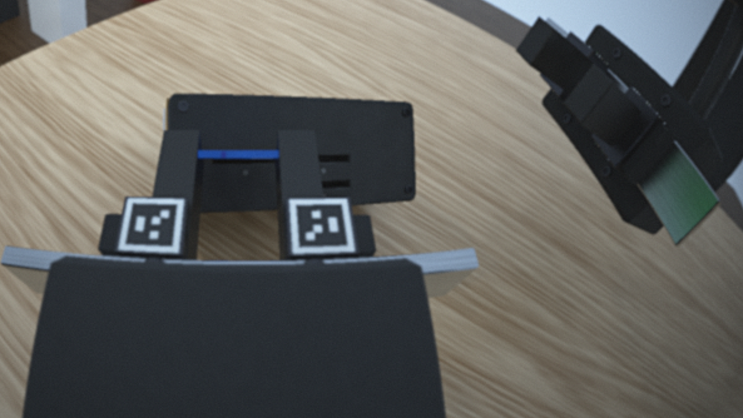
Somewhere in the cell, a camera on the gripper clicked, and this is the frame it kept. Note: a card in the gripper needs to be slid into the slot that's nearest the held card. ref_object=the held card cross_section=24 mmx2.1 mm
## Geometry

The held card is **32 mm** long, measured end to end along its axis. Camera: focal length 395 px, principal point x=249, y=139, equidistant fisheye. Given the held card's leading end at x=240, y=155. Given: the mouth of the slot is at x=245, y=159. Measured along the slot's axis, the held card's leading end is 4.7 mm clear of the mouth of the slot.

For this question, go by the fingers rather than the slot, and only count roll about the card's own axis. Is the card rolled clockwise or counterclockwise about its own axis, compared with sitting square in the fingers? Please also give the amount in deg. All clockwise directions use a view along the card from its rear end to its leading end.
0 degrees
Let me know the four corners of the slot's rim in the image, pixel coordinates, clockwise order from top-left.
x=213, y=156, x=275, y=155, x=275, y=163, x=213, y=163
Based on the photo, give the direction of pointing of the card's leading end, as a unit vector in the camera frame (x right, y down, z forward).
[0.00, 0.05, 1.00]
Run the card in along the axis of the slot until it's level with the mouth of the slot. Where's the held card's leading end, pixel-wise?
x=238, y=156
